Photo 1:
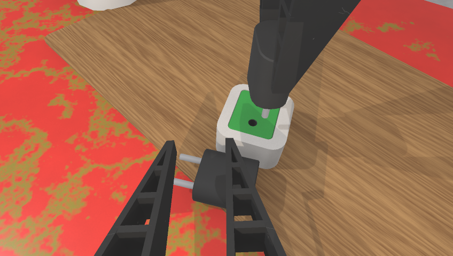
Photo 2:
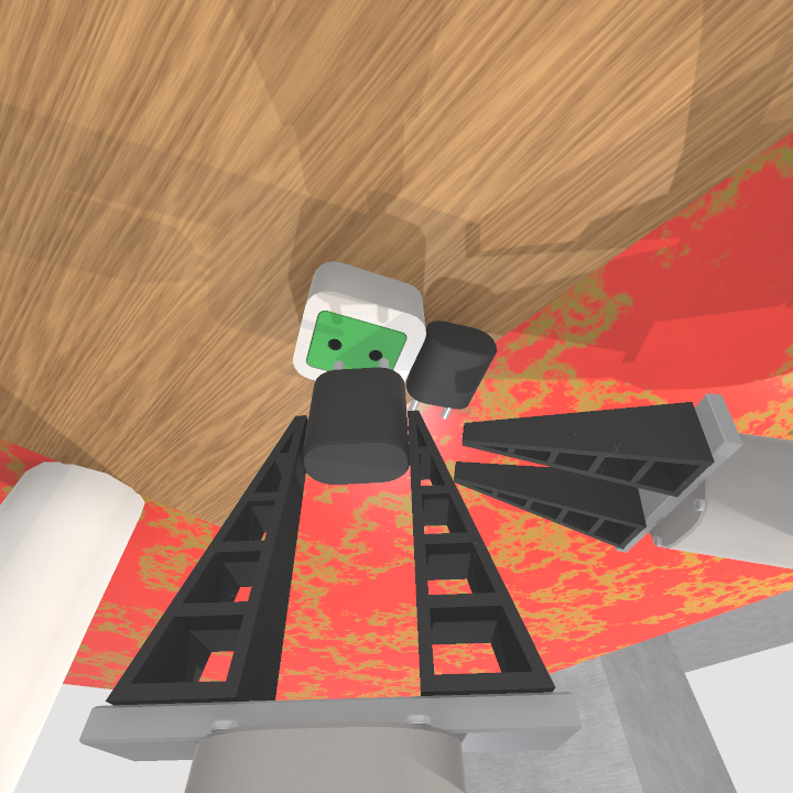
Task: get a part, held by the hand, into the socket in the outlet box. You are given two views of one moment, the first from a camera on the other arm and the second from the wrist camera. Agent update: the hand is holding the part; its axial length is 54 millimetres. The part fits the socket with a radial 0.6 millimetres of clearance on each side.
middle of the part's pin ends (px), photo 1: [262, 105]
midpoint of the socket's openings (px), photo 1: [255, 112]
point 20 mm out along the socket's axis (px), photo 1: [260, 93]
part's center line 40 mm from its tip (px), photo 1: [273, 59]
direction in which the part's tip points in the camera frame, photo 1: [-0.05, 0.58, 0.81]
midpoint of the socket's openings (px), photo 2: [355, 350]
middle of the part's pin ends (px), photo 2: [361, 362]
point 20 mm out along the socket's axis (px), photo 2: [352, 379]
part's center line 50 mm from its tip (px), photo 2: [356, 455]
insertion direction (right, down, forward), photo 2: [-0.01, -0.68, 0.73]
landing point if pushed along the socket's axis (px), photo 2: [362, 345]
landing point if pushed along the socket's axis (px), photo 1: [259, 116]
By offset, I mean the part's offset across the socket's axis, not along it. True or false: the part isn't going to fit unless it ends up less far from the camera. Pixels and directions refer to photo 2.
False
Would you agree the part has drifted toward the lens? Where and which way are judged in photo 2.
Yes
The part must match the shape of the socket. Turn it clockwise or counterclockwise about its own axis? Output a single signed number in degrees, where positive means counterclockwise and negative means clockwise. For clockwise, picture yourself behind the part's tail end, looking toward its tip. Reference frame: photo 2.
-22
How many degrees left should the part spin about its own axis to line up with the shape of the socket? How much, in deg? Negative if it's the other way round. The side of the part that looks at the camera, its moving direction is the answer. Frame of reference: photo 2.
-22
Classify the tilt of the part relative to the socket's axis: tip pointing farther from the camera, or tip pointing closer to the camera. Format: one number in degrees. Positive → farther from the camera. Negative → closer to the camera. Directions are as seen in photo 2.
0
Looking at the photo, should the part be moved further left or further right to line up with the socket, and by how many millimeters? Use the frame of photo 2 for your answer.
Further left, 3.0 mm
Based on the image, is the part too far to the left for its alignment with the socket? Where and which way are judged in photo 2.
No
